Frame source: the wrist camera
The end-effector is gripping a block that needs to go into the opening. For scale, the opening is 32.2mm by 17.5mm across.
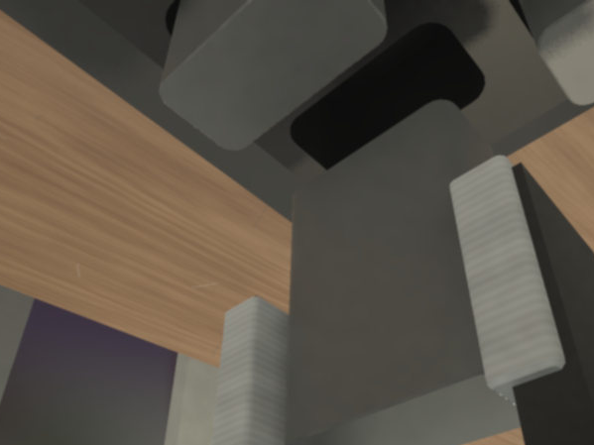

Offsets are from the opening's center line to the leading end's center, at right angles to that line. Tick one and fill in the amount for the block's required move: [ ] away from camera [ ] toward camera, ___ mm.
Away from camera, 1 mm

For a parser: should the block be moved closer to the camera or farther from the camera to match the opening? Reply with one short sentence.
It should be moved farther from the camera.

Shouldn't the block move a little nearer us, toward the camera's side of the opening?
No
